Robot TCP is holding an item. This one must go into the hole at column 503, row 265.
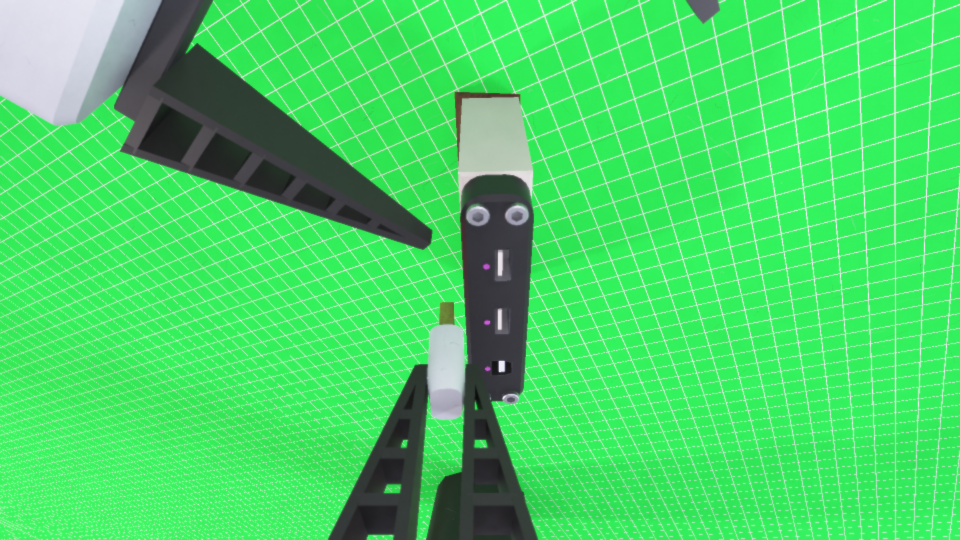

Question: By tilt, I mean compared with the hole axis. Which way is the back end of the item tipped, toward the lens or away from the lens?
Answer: Toward the lens
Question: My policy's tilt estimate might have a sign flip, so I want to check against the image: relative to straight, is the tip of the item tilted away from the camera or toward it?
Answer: The tip is tilted away from the camera.
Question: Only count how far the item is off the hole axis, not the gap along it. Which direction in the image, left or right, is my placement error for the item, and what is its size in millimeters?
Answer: Left, 18.1 mm
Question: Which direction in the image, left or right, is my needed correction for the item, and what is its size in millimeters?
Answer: Right, 18.1 mm
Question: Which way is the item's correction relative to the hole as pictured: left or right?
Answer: Right
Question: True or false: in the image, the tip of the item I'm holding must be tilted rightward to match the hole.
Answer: True
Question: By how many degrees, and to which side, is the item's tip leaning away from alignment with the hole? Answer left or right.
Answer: 2 degrees, left
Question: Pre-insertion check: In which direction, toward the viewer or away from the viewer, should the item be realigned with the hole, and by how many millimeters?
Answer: Toward the viewer, 12.7 mm
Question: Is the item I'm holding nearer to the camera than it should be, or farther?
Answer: It's farther than it should be.
